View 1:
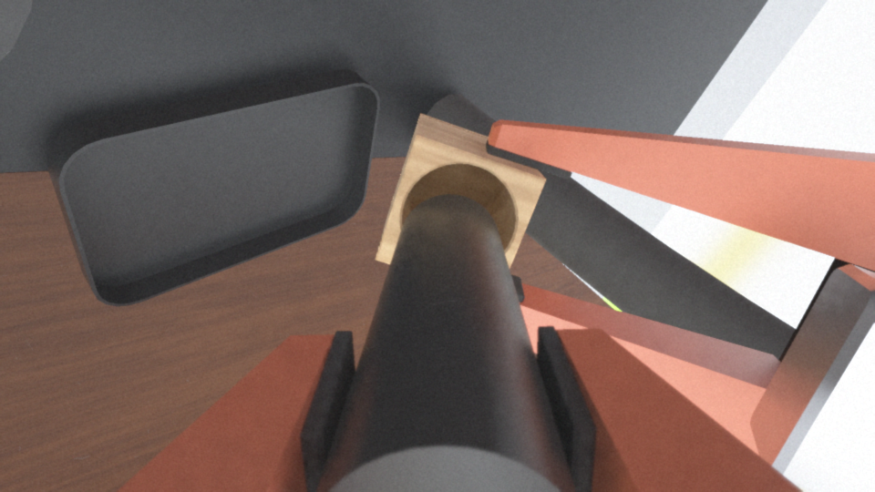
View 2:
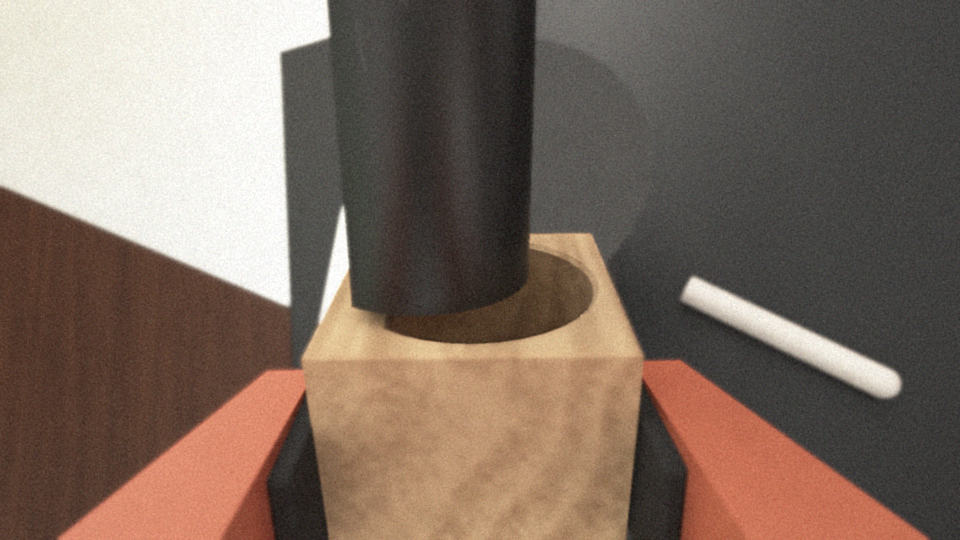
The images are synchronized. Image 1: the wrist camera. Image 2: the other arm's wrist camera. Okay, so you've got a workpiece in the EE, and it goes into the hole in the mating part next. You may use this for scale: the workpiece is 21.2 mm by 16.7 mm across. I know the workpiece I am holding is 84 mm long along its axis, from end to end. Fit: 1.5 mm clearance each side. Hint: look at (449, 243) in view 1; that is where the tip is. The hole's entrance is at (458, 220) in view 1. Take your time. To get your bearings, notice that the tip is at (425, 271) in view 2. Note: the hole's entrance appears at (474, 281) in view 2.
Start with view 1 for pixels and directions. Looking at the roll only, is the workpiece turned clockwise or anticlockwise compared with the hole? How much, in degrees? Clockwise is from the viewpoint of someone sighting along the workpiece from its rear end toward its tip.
anticlockwise, 1.0°
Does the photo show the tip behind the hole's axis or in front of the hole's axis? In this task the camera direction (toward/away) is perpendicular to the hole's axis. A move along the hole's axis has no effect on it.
behind
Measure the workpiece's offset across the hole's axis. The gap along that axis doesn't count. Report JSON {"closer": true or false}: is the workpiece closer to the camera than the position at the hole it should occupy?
{"closer": false}
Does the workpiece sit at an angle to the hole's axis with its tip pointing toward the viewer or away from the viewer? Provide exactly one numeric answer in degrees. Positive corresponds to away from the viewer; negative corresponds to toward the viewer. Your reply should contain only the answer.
+1.8
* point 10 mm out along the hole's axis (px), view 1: (461, 234)
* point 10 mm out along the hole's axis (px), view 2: (472, 188)
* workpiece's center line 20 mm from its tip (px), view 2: (418, 68)
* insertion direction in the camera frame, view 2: [0.02, 0.91, 0.40]
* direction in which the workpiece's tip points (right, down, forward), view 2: [0.00, 0.93, 0.37]
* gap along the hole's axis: 0.0011 m
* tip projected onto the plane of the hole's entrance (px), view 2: (426, 280)
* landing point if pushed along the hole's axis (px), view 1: (449, 241)
